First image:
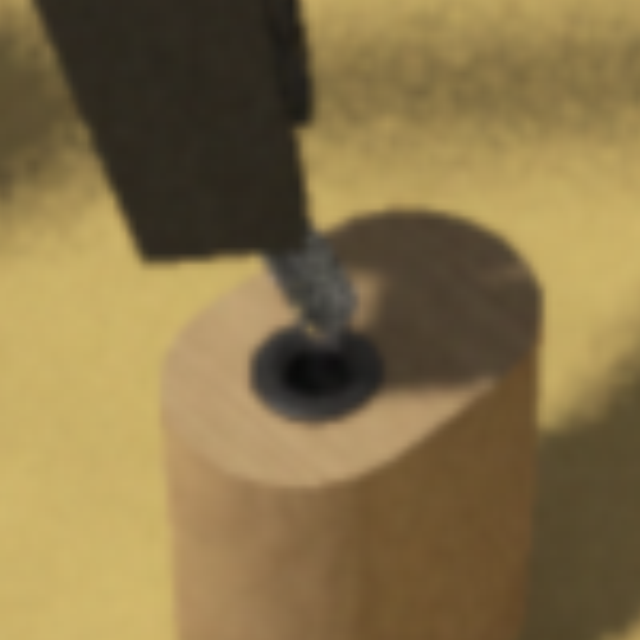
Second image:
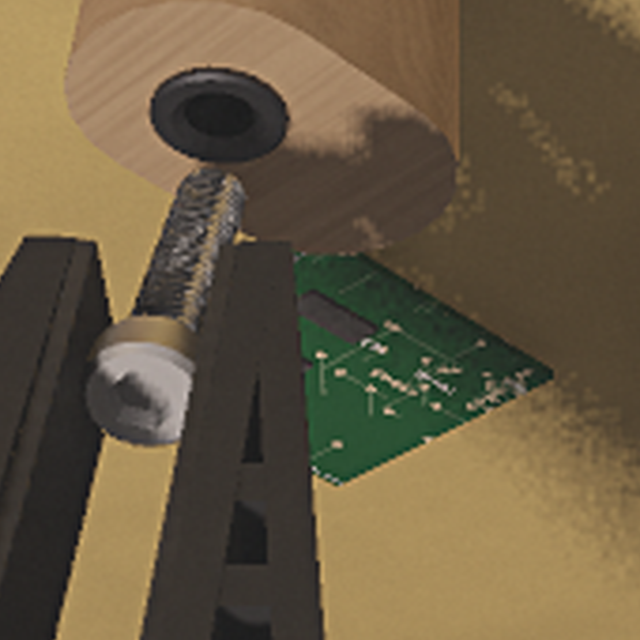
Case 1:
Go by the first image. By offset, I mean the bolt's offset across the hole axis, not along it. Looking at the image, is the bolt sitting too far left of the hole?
No

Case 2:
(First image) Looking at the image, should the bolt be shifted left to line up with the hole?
Yes

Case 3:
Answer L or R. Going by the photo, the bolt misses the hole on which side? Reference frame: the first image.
R

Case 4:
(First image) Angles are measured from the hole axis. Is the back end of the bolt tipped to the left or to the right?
left

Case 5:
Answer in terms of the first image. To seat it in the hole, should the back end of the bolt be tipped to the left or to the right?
right

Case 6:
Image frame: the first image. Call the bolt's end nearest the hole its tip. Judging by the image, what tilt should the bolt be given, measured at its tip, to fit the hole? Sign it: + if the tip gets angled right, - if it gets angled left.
-22°
